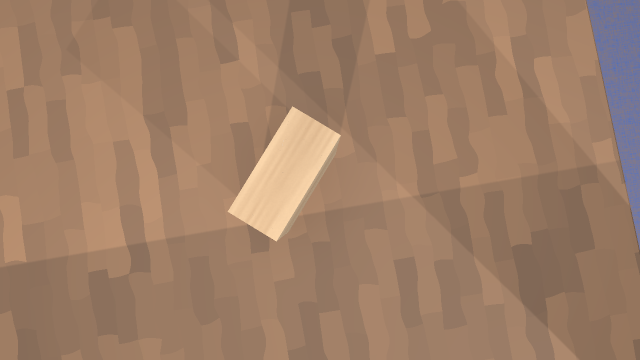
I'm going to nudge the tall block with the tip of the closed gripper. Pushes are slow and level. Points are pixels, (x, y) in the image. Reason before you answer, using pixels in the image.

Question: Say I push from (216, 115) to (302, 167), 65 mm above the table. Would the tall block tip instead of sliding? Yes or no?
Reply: Center of mass: (290, 178)
The push is 65 mm up, and the edge of the base is 13 mm past the center of mass.
Tipping takes table friction over about 0.2, and most tables have more.
Answer: Yes
